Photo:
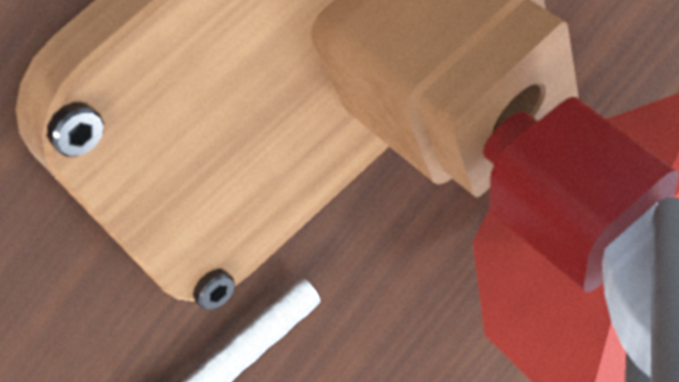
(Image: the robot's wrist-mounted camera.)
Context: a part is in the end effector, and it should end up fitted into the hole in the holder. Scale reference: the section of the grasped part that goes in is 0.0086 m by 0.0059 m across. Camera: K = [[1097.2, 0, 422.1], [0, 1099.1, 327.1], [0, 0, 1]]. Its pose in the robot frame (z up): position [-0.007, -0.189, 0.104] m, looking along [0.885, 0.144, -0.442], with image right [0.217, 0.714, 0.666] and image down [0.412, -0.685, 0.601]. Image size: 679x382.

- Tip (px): [504, 134]
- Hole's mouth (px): [519, 113]
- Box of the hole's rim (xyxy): [494, 86, 543, 139]
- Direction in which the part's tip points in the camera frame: [-0.68, -0.62, 0.38]
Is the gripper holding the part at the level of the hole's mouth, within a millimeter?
Yes
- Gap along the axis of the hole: 0 mm
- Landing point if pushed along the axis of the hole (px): [502, 132]
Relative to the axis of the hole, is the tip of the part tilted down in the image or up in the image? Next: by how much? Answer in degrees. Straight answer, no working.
1 degree up
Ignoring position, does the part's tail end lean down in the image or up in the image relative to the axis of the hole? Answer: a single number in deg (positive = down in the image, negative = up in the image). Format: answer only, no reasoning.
+1
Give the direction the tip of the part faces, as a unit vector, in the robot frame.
[-0.07, -0.01, -1.00]
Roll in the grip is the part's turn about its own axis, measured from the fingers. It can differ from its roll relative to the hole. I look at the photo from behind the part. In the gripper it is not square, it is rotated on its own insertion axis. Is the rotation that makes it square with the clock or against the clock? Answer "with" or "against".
with
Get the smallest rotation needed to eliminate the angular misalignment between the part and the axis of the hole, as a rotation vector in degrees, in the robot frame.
[0, -4, 0]
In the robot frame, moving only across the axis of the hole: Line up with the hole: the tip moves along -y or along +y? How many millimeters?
3 mm +y
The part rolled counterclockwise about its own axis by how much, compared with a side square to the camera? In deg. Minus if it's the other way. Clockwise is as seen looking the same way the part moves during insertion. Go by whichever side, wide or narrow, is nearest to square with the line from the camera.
-30
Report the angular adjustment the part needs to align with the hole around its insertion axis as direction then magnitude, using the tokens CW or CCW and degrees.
CCW 9
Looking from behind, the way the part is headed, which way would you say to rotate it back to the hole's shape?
Counterclockwise.
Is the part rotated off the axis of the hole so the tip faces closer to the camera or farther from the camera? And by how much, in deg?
4 degrees closer
